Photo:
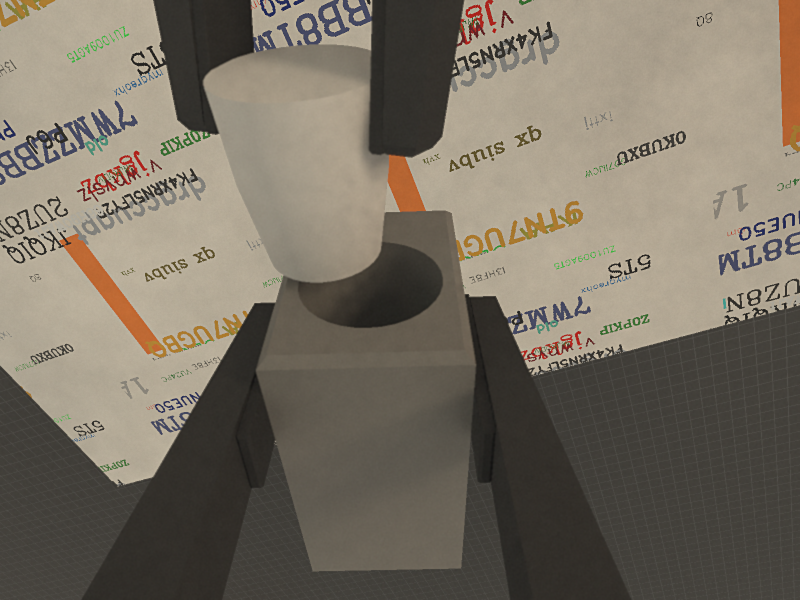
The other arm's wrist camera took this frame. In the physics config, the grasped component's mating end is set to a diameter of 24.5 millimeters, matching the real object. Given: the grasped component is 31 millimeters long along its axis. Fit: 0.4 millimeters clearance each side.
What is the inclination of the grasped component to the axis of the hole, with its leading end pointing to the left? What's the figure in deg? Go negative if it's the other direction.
-1
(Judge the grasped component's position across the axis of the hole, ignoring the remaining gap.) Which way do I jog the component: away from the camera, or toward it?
toward
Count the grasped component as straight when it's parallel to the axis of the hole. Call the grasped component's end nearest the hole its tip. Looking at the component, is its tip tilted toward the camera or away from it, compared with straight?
away
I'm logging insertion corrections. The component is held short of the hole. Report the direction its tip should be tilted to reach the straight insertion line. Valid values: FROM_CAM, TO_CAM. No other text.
TO_CAM
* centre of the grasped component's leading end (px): (326,248)
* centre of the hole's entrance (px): (370,280)
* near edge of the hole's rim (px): (378,327)
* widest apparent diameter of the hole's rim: 145 px
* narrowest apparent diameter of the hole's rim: 85 px
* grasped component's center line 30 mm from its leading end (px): (297,75)
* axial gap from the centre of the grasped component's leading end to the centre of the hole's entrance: 3.3 mm
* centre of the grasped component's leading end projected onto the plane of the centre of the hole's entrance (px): (328,263)
